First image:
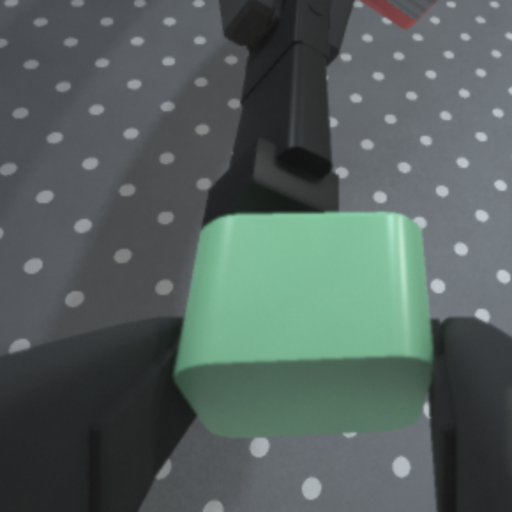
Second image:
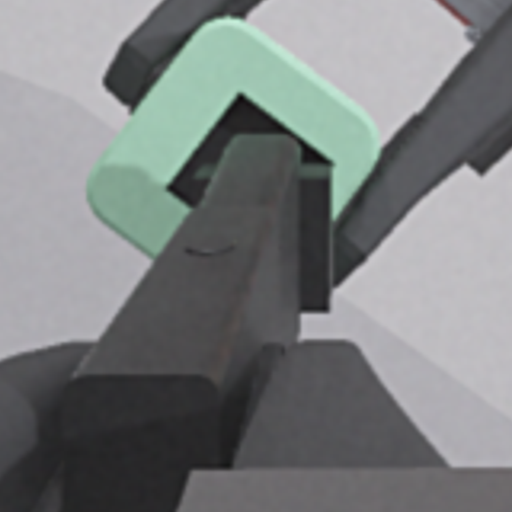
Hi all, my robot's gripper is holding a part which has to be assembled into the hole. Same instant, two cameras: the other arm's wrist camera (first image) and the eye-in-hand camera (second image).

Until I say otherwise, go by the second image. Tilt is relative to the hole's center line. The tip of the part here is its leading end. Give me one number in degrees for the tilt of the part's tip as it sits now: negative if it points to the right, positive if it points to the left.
-2.8°

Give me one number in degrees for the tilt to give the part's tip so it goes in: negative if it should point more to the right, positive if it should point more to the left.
+2.8°

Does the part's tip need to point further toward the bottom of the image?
Yes

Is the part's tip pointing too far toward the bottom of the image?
No

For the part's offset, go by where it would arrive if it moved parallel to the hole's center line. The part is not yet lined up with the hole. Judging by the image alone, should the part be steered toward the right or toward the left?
Toward the left

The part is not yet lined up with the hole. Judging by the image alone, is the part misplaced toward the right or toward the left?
Toward the right

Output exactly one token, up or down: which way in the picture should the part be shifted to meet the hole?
up

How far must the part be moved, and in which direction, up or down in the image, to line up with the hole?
5.6 mm up

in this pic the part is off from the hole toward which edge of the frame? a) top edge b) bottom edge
b
